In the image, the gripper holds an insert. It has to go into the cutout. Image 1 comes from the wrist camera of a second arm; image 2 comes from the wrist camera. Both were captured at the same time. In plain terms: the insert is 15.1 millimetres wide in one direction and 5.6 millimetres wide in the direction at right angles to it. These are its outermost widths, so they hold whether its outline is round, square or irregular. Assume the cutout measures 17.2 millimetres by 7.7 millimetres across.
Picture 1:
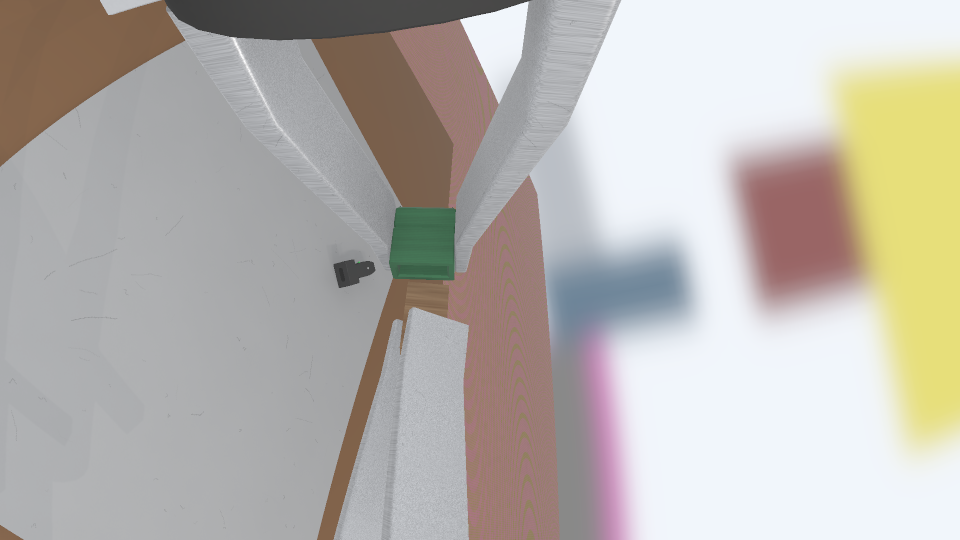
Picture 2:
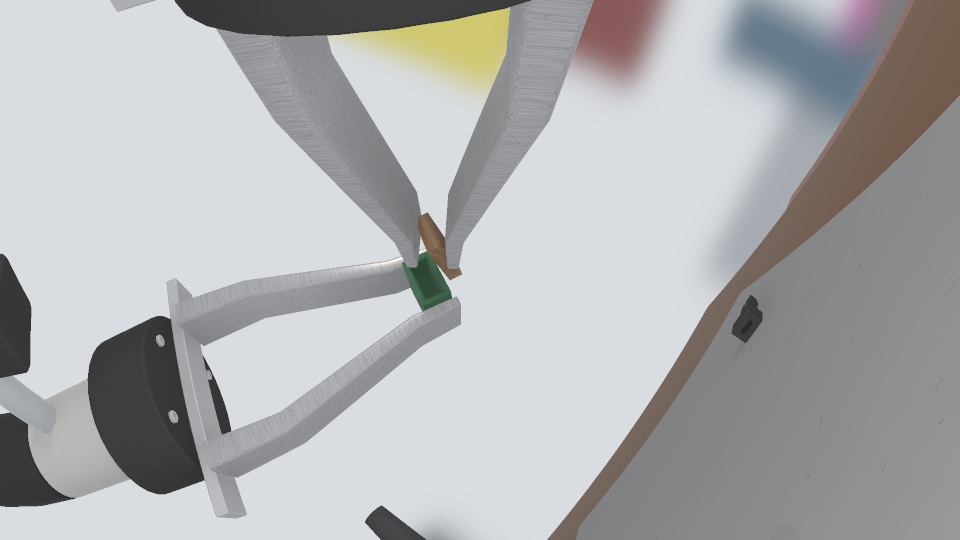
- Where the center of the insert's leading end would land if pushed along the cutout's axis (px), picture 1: [428, 285]
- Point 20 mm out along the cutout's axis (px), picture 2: [418, 251]
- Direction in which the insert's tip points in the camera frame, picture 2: [0.23, 0.37, 0.90]
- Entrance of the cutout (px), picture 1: [422, 271]
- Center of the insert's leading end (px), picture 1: [428, 288]
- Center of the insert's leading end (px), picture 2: [449, 262]
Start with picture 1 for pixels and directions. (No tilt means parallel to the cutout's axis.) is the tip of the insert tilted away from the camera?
yes
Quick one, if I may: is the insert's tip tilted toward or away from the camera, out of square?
Away
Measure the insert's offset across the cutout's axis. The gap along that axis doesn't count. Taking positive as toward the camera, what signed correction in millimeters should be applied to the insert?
+11.2 mm
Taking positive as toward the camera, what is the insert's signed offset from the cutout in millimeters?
-11.2 mm
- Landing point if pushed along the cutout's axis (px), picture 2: [449, 263]
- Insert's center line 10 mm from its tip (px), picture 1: [426, 310]
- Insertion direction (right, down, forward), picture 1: [0.01, -0.89, 0.46]
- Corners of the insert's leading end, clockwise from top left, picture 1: [408, 281], [449, 285], [448, 294], [407, 290]
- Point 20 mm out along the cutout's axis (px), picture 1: [418, 325]
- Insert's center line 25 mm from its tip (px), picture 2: [429, 235]
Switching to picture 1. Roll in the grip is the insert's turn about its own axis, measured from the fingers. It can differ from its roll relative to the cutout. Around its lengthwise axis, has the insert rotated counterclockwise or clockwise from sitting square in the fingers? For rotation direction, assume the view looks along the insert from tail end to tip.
Counterclockwise
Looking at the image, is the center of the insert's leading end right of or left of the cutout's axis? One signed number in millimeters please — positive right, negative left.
2.5
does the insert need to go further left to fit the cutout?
yes
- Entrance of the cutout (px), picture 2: [425, 277]
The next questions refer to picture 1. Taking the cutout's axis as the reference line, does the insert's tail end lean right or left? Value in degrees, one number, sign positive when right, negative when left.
-1
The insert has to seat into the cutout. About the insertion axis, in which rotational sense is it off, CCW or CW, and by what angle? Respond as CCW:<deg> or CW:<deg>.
CW:5
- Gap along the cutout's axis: 0.9 mm
